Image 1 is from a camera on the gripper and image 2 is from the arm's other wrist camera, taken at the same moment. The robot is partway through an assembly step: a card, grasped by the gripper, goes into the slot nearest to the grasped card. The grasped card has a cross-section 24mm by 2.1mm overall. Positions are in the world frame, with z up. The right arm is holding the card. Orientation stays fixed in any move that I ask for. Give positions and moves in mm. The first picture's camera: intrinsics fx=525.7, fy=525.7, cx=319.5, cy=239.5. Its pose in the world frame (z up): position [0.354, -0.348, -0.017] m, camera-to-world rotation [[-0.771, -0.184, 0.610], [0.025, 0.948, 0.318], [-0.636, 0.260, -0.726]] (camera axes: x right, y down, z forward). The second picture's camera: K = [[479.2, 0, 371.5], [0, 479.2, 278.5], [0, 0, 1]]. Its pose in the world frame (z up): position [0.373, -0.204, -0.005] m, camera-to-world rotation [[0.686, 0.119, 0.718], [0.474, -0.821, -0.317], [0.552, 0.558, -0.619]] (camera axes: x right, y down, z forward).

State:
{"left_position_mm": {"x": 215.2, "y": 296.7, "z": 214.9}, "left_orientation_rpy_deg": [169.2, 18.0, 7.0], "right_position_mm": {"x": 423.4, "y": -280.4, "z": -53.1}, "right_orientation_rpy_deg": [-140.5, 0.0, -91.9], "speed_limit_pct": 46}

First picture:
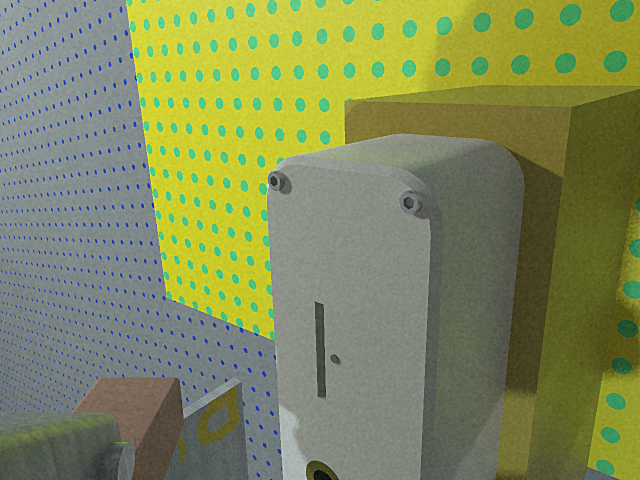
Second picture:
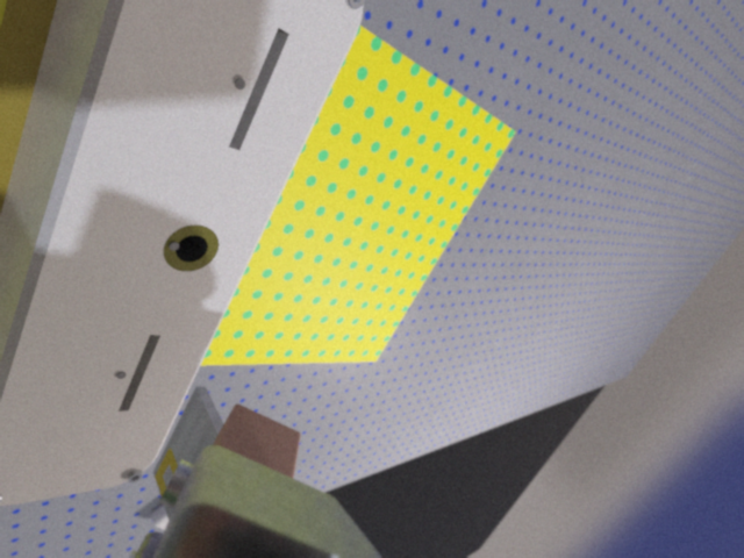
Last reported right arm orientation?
[-140.5, 0.0, -91.9]

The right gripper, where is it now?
{"x": 423.4, "y": -280.4, "z": -53.1}
